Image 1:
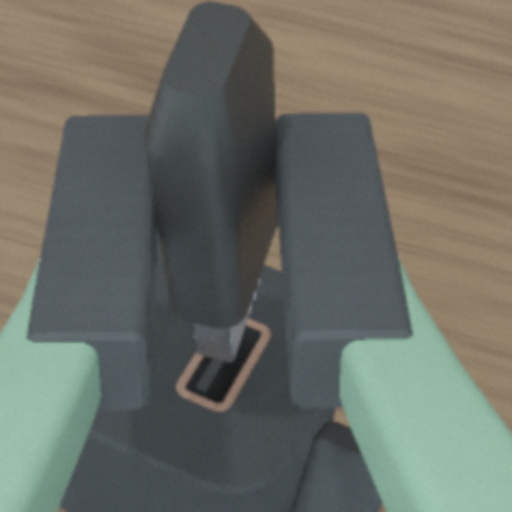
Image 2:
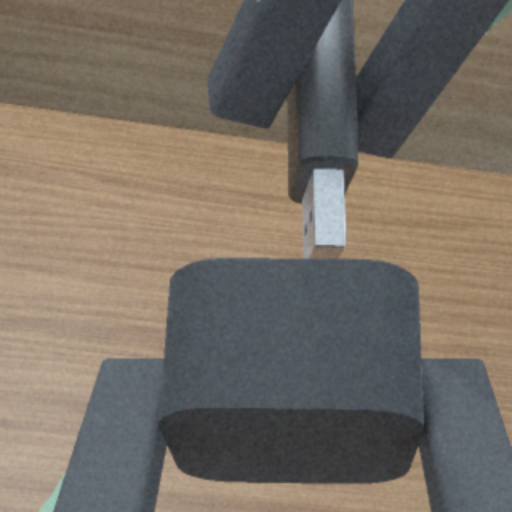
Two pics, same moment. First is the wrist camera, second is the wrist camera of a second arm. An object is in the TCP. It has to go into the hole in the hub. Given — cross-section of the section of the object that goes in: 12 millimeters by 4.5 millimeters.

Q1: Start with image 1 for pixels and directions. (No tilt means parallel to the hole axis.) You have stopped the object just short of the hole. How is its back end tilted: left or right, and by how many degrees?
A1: Left, 5°
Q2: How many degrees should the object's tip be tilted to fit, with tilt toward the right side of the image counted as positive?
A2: -5°
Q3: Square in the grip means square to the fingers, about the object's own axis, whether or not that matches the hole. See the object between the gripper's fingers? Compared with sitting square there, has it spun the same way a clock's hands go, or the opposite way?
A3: It has spun the same way as a clock's hands, by 18°.
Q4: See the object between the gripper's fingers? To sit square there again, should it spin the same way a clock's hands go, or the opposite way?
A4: It should spin the opposite way to a clock's hands, by 18°.
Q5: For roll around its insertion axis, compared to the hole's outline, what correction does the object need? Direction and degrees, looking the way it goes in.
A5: Clockwise 8°
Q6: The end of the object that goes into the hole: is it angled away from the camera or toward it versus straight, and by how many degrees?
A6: Away from the camera, 9°
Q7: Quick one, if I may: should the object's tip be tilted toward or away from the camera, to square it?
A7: Toward
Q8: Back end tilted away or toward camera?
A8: toward
